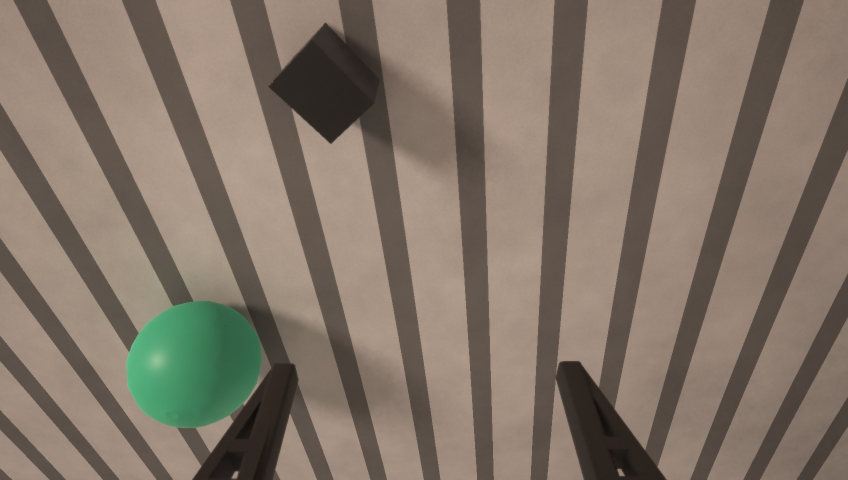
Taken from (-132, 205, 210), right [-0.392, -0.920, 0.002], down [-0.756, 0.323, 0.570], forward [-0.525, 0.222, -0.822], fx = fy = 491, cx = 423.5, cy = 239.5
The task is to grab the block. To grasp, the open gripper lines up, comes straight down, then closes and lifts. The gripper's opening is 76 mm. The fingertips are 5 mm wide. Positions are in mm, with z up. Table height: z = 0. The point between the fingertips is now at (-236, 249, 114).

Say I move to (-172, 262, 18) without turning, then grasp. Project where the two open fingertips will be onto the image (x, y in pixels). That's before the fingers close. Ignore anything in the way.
(232, 84) and (426, 82)

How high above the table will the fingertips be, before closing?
18 mm

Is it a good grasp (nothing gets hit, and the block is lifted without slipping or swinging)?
Yes
